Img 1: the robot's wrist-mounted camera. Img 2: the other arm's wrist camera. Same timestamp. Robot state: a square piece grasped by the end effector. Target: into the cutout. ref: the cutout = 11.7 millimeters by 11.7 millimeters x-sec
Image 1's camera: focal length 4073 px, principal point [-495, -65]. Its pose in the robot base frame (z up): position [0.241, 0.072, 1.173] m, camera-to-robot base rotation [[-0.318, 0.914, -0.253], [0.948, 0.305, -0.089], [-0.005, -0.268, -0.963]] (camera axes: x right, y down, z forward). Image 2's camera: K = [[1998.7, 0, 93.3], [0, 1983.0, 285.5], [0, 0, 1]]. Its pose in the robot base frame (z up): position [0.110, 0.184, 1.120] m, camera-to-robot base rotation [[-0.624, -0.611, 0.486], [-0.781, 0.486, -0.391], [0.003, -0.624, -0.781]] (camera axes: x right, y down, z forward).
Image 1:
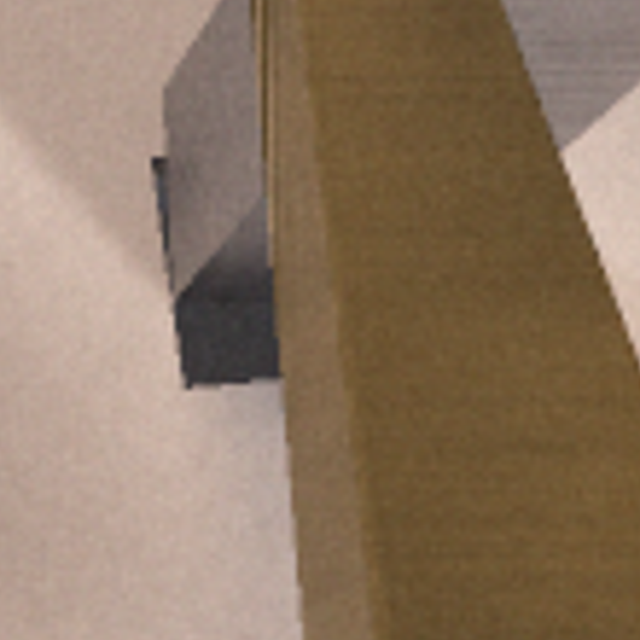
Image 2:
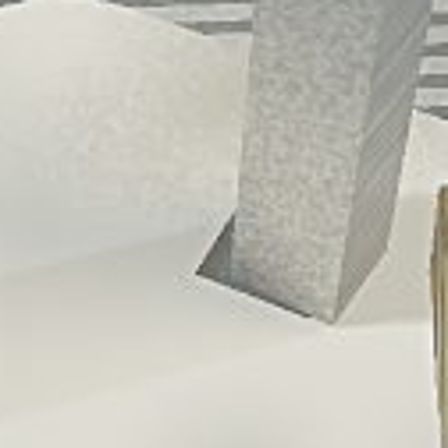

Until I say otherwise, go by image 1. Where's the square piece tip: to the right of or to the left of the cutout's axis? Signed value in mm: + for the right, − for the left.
-0.3

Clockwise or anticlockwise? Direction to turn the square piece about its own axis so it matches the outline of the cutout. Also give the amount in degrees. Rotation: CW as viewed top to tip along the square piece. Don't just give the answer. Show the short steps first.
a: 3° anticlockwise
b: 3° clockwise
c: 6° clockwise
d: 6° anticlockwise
Across its tip, its midline runs from [166, 196] to [384, 195]
Matched to the cutout, that would run from [167, 206] to [383, 185]
So it's rolled about 6° clockwise
Answer: d

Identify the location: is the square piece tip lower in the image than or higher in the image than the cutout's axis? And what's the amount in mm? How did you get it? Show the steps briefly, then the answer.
Tip at [275, 195], cutout at [284, 260]
Gap along the axis ≈ 0.1 mm
Pushed straight in, it lands at [275, 196]
Its miss has a component of 64.2 px toward the top of the picture
Scale that way ≈ 19.92 px/mm
Offset = 64.2 / 19.92 = 3.2 mm
Answer: 3.2 mm higher
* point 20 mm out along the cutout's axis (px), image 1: [364, 174]
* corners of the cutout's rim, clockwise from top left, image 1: [150, 156], [383, 134], [419, 365], [183, 389]
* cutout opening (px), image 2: [277, 253]
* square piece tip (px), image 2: [308, 265]
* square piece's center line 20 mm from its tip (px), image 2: [328, 118]
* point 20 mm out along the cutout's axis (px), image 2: [294, 107]
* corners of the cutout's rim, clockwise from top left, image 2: [246, 191], [358, 233], [309, 319], [194, 274]
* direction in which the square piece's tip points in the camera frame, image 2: [0.00, 0.62, 0.78]
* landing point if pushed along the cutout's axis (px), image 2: [308, 266]

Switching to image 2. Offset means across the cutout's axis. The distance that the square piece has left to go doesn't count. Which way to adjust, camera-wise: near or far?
Far.

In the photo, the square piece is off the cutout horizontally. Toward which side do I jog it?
The left side

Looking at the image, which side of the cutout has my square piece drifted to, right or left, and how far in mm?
Right, 3.1 mm
